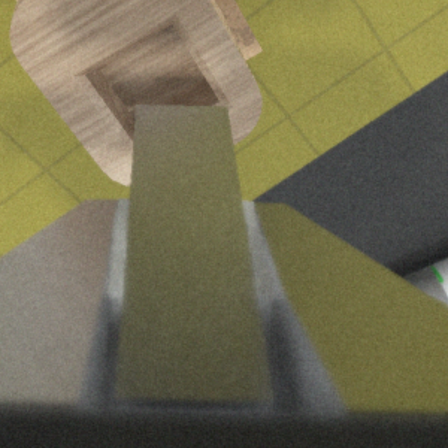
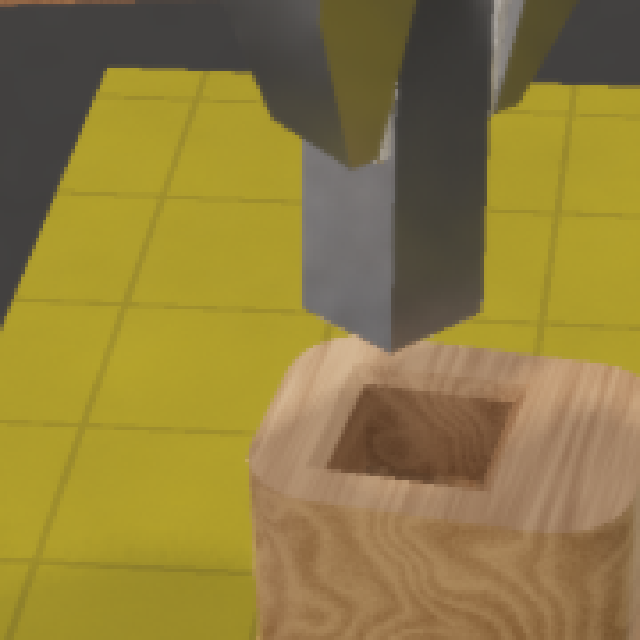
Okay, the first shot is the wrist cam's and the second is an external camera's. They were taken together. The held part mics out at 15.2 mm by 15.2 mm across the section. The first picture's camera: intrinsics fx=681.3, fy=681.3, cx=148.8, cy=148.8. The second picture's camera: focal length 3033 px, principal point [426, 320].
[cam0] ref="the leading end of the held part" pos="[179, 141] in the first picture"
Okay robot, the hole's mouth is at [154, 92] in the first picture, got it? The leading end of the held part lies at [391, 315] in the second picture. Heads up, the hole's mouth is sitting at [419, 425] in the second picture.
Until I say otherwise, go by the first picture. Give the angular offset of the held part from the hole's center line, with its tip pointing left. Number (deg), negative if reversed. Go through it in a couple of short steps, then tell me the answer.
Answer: Tip at [179, 141]
50 mm back along its center line: [188, 381]
If it were straight, that would be at [232, 369]
The difference has a component of 45.2 px left
At about 9.04 px/mm, that's 45.2 / 9.04 = 5.0 mm
Its tail end leans asin(5.0 / 50) = 6° that way, so its tip points right
=> -6

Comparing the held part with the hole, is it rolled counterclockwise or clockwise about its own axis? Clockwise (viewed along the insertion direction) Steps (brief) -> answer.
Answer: Across its tip, its midline runs from [140, 140] to [219, 142]
Matched to the hole, that would run from [146, 158] to [214, 124]
So it's rolled about 31° clockwise
=> clockwise

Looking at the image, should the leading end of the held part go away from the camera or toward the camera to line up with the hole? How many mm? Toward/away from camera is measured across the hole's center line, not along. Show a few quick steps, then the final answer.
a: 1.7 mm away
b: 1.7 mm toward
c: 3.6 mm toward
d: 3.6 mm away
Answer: The first picture: tip at [179, 141], hole at [154, 92]
The second picture: tip at [391, 315], hole at [419, 425]
Let g be the gap along the axis, d the offset away from the first picture's camera, and s the offset to the right in the first picture
s ≈ 2.7 mm
In the first picture it looks 9.2 mm out along the axis: 0.45 g + 0.89 d - 0.02 s = 9.2
In the second picture it looks 13.2 mm out along the axis: 0.81 g + 0.33 d - 0.48 s = 13.2
Solving: g = 17.2 mm, d = 1.7 mm
=> b
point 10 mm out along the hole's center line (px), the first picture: [159, 116]
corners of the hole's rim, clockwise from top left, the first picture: [84, 78], [172, 26], [221, 105], [137, 151]
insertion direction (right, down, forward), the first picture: [-0.08, -0.51, 0.86]
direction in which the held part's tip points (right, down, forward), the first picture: [0.02, -0.54, 0.84]
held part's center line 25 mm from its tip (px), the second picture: [395, 123]
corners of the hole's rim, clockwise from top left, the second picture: [364, 372], [513, 391], [478, 481], [322, 460]
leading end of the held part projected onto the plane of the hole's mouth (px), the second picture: [395, 431]
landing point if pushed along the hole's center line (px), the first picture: [169, 97]
